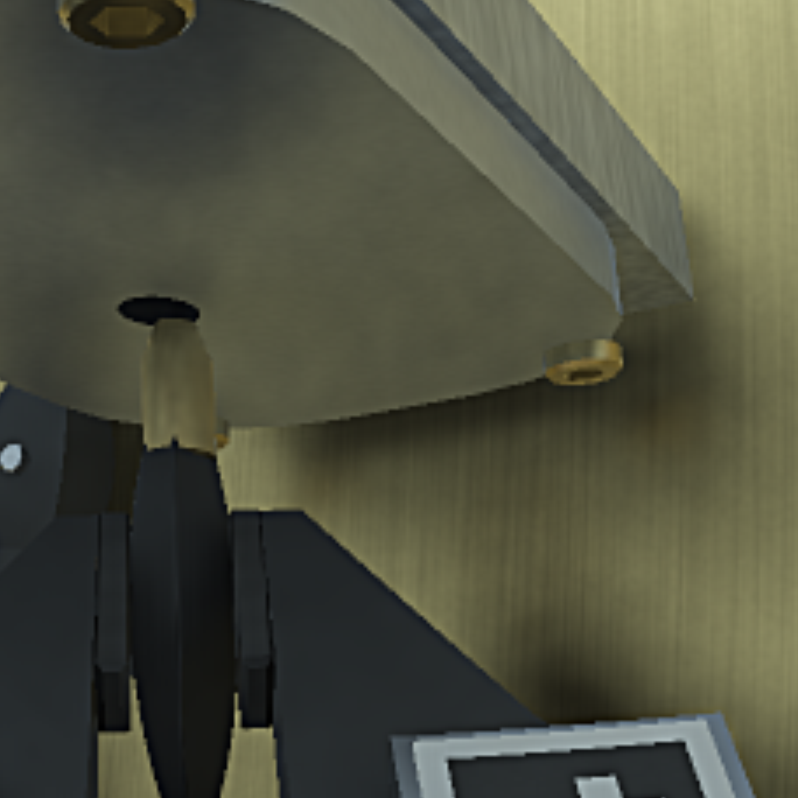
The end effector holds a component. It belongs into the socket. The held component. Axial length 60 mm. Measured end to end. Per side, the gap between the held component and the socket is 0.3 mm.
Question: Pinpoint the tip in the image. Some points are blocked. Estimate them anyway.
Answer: (176, 325)

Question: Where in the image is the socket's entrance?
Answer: (159, 312)

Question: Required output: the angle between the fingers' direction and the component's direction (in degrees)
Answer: 43°

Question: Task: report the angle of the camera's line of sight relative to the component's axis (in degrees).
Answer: 72°

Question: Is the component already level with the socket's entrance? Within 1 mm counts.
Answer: Yes

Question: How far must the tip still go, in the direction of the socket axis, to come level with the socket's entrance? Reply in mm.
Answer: 0.2 mm

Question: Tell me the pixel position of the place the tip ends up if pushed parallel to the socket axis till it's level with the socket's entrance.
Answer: (176, 323)

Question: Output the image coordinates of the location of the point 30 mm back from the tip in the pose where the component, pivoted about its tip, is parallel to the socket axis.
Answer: (190, 789)

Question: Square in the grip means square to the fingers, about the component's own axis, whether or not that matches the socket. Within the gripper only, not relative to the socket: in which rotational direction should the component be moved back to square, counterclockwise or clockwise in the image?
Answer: Clockwise

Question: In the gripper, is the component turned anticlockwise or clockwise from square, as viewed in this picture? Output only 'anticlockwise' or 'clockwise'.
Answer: anticlockwise

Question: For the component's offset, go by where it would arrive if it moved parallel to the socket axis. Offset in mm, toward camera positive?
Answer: -2.4 mm

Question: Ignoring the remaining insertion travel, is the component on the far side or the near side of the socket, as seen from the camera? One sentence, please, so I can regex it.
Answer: It is on the far side.

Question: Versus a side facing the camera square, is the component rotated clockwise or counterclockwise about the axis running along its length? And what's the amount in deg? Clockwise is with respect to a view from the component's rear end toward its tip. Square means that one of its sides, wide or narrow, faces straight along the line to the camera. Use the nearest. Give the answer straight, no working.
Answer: Counterclockwise, 30°
